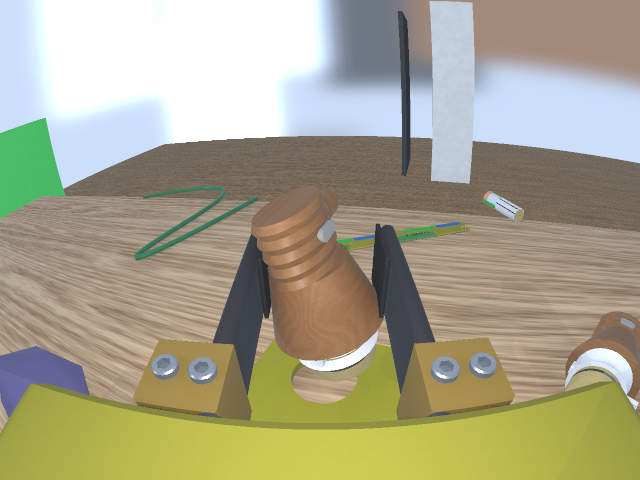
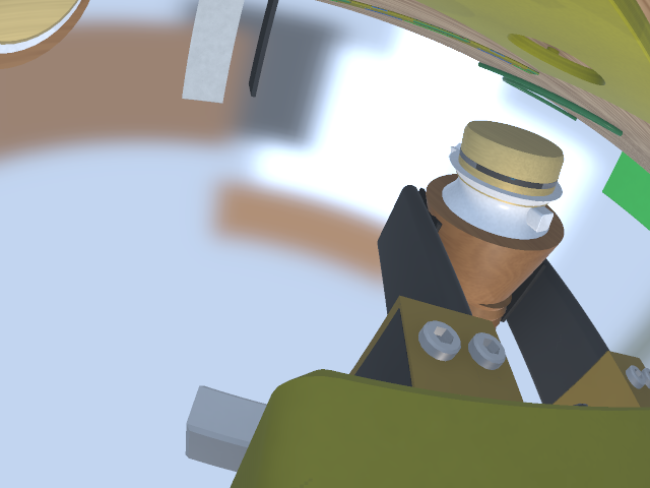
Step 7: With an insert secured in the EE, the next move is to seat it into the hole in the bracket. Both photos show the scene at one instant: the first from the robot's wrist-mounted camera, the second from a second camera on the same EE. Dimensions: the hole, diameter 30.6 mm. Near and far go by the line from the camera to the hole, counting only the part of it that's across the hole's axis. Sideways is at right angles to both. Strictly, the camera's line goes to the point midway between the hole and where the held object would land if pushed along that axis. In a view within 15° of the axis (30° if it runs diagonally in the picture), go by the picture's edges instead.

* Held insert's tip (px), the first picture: (342, 356)
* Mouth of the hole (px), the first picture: (324, 376)
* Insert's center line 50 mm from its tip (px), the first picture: (301, 245)
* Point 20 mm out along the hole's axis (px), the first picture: (321, 347)
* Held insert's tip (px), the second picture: (516, 136)
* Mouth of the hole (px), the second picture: (556, 59)
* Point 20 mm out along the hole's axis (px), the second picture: (531, 122)
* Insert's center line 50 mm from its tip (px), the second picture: (468, 288)
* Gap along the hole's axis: 25 mm
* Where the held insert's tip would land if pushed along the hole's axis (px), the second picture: (552, 47)
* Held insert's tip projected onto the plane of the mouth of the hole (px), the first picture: (344, 393)
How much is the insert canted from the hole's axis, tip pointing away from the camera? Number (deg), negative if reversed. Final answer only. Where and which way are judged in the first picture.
-3
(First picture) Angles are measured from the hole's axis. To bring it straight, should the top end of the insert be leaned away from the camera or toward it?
Lean it 3 degrees toward the camera.
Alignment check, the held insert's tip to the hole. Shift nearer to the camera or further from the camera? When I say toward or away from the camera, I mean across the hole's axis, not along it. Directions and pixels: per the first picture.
Further
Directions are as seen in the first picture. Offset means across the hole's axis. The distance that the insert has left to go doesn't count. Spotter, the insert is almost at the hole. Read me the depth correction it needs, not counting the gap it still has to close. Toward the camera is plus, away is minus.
-10 mm
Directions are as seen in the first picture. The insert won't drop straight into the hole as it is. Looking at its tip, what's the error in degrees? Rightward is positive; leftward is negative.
+13°
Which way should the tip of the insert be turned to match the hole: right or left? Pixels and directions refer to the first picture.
Left
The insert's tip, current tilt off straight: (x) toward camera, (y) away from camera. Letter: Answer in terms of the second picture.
x
